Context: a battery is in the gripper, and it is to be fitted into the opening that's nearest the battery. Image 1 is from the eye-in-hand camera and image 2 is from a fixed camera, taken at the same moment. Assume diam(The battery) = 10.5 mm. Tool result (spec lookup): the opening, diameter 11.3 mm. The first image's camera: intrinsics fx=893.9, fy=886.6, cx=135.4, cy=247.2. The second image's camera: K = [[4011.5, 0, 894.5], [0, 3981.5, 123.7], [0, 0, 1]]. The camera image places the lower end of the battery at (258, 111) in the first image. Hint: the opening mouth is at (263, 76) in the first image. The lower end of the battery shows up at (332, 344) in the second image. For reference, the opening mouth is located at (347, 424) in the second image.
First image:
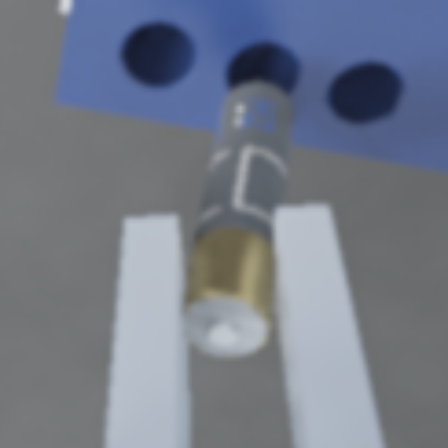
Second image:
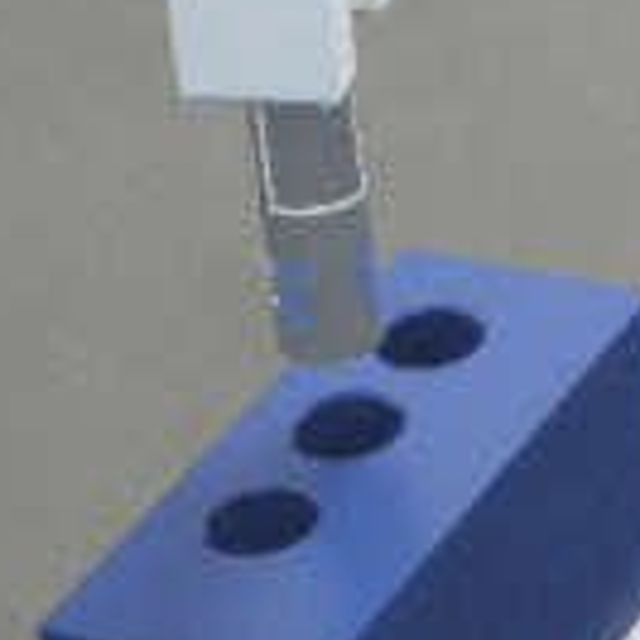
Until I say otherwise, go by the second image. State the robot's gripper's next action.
Tilt the battery's tail end 3° to the left and 9° nearer to the camera, pivoting on its tip. Move the battery 2 mm nearer to the camera. Then slide it straight in.
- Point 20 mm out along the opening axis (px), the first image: (273, 150)
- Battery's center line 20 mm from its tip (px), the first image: (244, 195)
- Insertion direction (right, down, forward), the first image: [0.03, -0.66, 0.75]
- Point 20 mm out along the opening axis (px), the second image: (317, 259)
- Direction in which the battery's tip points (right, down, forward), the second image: [0.06, 0.92, 0.38]
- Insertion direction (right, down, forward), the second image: [0.07, 0.85, 0.51]
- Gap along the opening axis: 9 mm
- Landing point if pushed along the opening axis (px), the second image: (345, 416)
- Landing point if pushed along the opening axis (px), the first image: (254, 80)
